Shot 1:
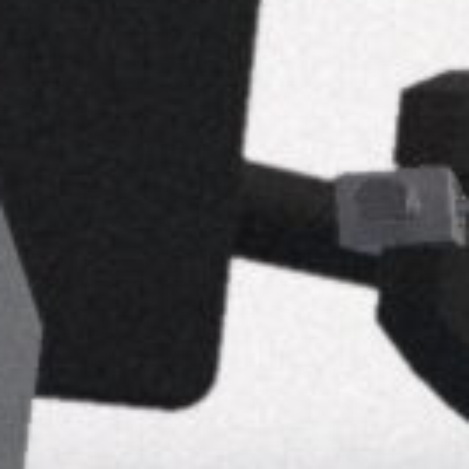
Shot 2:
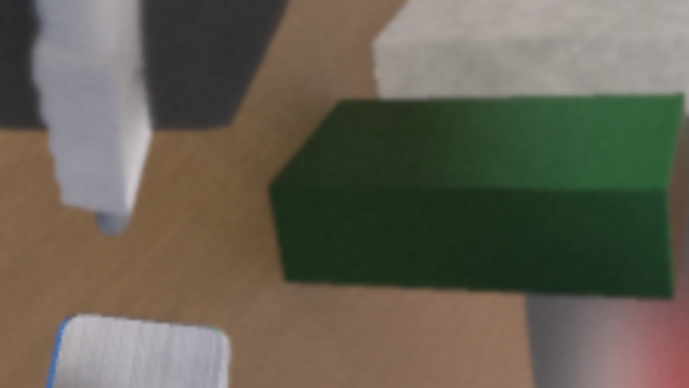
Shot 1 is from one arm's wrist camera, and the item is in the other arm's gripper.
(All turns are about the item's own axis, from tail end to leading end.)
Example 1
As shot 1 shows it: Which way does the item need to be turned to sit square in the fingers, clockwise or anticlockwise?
Clockwise
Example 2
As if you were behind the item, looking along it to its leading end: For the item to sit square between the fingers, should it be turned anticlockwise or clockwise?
Anticlockwise
